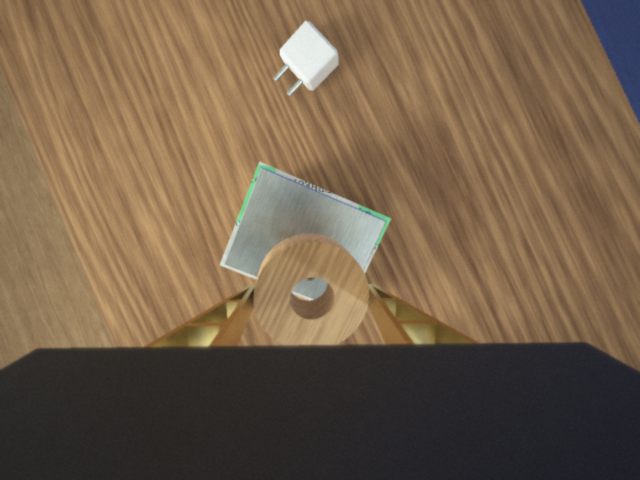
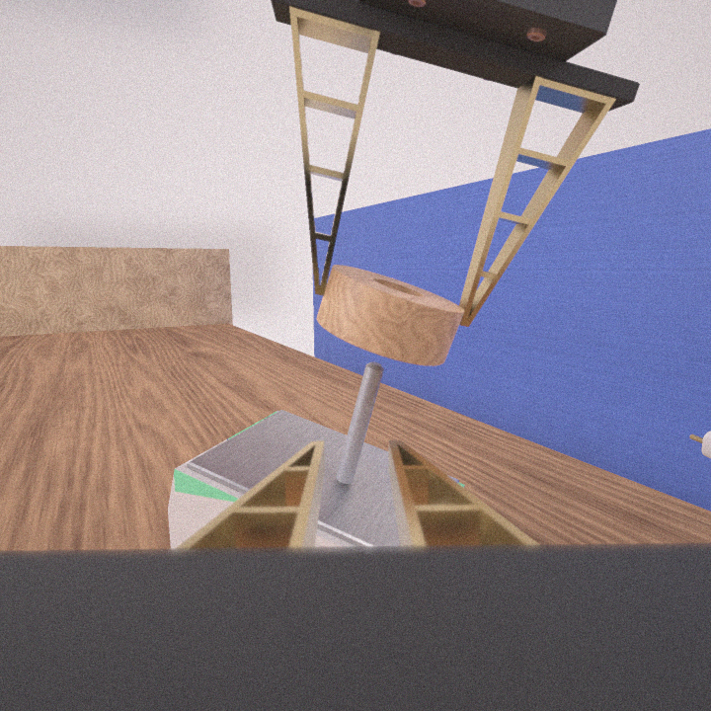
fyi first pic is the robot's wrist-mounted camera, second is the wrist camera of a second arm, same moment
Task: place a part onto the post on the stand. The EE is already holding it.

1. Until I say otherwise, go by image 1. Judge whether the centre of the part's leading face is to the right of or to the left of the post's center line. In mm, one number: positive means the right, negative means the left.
-0.8
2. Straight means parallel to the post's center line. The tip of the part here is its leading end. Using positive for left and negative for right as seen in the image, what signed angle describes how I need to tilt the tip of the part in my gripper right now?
-4°
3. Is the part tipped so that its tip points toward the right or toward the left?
Its tip points toward the left.
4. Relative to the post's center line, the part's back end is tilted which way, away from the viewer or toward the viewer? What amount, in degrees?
away, 1°
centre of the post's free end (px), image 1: (309, 275)
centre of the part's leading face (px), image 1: (308, 282)
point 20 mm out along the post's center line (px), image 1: (310, 289)
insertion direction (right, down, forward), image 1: [-0.03, -0.18, 0.98]
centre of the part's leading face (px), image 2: (380, 338)
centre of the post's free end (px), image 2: (376, 363)
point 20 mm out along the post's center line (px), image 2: (390, 311)
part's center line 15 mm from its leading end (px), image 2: (394, 298)
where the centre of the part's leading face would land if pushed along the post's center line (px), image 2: (373, 363)
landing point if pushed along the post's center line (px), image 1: (308, 275)
